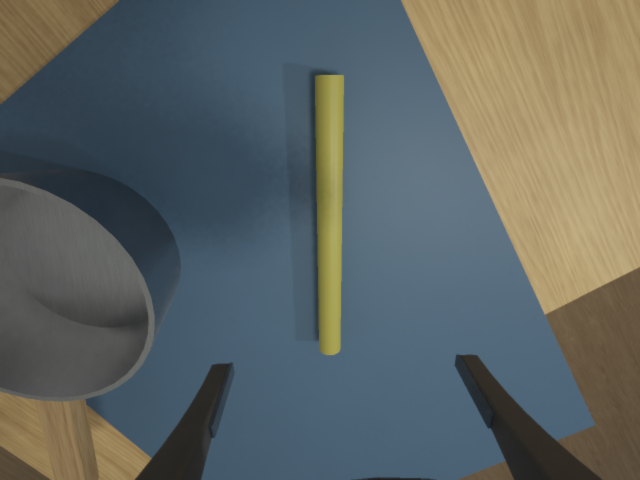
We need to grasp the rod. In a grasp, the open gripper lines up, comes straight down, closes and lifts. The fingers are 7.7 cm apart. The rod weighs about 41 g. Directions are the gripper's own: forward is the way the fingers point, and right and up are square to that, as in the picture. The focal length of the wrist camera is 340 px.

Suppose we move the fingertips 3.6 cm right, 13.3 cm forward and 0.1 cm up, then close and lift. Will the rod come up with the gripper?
No

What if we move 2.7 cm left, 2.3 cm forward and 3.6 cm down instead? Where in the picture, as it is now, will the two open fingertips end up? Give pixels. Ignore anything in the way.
[196, 396] and [367, 390]

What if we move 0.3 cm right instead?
[241, 367] and [462, 359]

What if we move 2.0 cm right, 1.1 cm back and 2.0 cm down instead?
[293, 434] and [520, 427]
